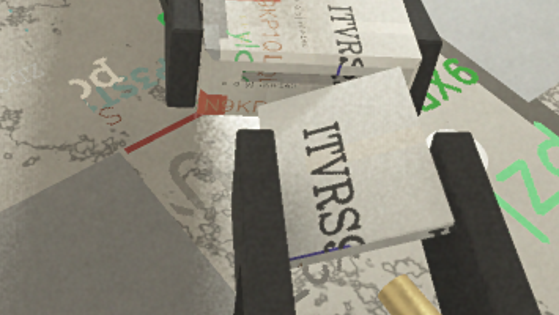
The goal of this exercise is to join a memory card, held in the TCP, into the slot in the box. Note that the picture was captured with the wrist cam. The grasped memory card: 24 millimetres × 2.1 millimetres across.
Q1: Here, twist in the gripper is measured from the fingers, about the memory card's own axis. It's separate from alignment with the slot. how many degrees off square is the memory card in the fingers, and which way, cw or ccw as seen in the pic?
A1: 21.7° ccw
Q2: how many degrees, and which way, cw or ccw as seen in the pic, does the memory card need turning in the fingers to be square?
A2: 21.7° cw
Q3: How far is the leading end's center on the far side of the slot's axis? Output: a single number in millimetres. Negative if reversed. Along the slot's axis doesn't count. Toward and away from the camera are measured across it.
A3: 0
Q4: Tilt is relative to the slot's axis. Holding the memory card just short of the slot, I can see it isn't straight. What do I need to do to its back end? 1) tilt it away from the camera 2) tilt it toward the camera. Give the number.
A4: 1
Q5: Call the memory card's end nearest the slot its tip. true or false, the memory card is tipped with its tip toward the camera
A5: false
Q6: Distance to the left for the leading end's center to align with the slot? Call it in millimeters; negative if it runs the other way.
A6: 2
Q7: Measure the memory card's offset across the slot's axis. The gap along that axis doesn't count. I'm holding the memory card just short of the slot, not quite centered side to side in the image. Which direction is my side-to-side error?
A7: Rightward.
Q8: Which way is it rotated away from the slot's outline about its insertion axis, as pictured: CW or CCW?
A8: CCW
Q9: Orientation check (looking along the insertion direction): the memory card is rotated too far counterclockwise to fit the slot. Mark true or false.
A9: True
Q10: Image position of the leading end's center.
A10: [328, 90]
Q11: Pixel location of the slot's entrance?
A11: [313, 79]
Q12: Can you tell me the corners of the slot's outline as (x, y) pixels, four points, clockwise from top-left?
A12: [242, 71], [387, 77], [383, 87], [240, 81]
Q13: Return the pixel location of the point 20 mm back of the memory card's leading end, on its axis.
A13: [349, 180]
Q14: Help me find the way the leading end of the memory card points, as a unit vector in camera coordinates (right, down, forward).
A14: [0.02, -0.59, 0.81]
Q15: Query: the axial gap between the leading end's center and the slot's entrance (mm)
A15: 3
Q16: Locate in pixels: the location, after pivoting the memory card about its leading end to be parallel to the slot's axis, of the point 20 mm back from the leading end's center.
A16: [349, 190]
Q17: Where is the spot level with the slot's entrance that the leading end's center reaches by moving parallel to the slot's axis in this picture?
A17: [325, 77]
